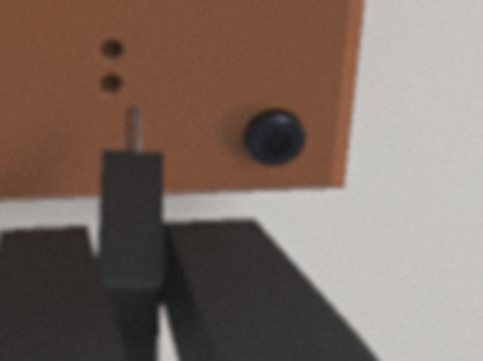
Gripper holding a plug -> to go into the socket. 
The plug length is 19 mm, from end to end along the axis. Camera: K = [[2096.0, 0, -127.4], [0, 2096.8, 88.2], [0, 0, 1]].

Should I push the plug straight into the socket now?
Not yet. Swing the plug's rear end 8.4° right, pivoting on its tip. Then guide it straight in.

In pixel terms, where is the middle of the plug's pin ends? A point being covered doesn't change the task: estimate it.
[132, 129]

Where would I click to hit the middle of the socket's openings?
[110, 68]

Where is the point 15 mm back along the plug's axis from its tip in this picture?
[128, 279]

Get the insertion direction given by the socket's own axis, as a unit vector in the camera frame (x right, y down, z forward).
[-0.03, -0.52, 0.85]

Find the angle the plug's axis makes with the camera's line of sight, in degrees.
33.3°

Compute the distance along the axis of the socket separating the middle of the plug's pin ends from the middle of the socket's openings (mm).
7 mm

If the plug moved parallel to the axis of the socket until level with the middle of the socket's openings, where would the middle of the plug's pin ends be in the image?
[117, 68]

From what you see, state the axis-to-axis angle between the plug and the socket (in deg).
8.6°
